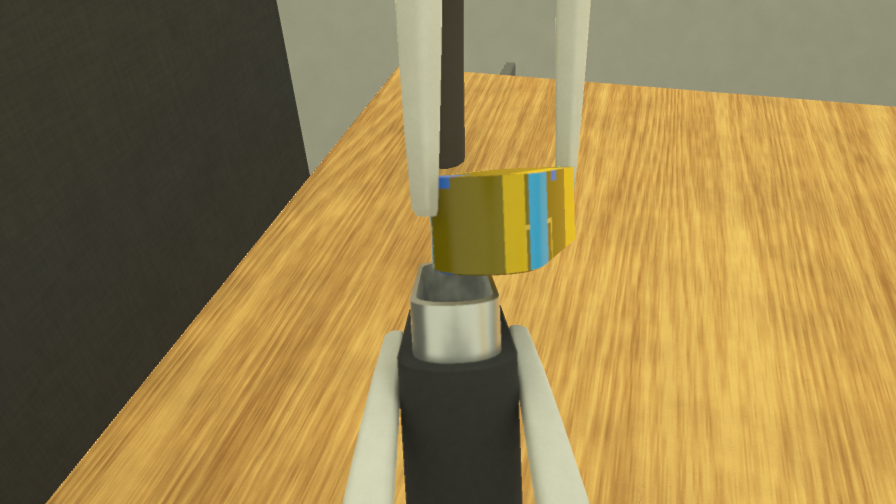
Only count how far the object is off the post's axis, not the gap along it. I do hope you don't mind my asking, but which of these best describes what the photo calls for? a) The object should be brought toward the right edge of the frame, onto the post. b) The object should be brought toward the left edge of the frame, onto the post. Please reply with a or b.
b
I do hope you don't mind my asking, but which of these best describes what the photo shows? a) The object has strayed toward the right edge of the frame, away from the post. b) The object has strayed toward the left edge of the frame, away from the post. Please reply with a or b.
a
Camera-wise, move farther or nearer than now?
Nearer
